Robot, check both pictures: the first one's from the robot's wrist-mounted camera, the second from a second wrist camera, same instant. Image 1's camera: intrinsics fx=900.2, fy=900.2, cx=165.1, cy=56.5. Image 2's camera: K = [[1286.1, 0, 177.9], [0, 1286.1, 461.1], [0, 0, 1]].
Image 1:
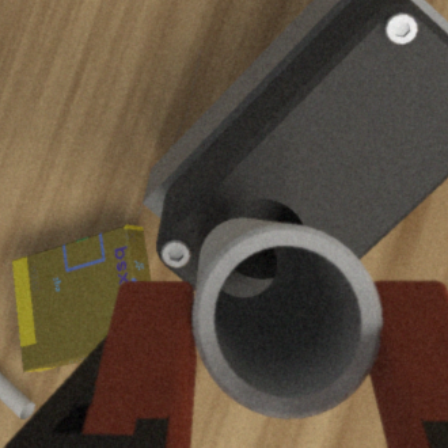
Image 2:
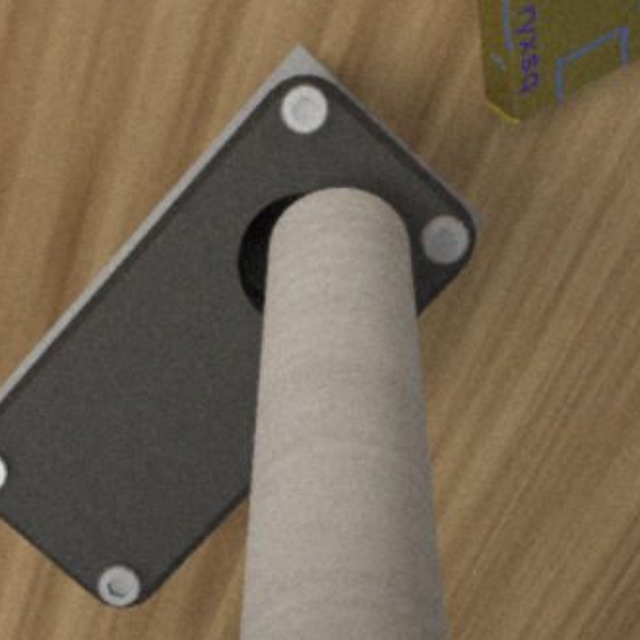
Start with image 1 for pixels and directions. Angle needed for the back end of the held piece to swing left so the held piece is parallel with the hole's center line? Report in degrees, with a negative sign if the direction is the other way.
+2.9

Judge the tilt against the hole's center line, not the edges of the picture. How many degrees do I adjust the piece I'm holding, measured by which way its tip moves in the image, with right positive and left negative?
2.9°

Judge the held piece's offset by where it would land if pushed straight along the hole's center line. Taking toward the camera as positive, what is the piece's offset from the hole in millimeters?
-2.0 mm

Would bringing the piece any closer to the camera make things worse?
No

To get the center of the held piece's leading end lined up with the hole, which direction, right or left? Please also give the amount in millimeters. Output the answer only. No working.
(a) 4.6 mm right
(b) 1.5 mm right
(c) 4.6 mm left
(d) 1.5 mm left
a

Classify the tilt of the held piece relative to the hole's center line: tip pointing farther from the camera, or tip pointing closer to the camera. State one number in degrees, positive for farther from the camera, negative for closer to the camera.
+24.2
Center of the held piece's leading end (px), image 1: [243, 262]
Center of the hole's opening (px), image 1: [262, 239]
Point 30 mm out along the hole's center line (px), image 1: [266, 307]
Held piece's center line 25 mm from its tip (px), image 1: [248, 269]
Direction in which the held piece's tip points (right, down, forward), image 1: [0.04, 0.17, 0.98]
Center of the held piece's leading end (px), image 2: [338, 251]
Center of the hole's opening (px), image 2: [305, 262]
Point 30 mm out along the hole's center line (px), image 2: [310, 286]
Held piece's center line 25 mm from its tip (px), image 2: [339, 350]
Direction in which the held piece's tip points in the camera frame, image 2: [0.09, -0.63, 0.77]
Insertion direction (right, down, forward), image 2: [0.07, -0.25, 0.97]
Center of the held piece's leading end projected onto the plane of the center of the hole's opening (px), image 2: [336, 246]
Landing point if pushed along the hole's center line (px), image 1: [242, 248]

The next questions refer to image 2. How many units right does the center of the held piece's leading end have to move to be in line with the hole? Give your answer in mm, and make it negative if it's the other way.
-4.4

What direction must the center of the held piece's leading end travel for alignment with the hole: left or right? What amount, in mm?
4.4 mm left
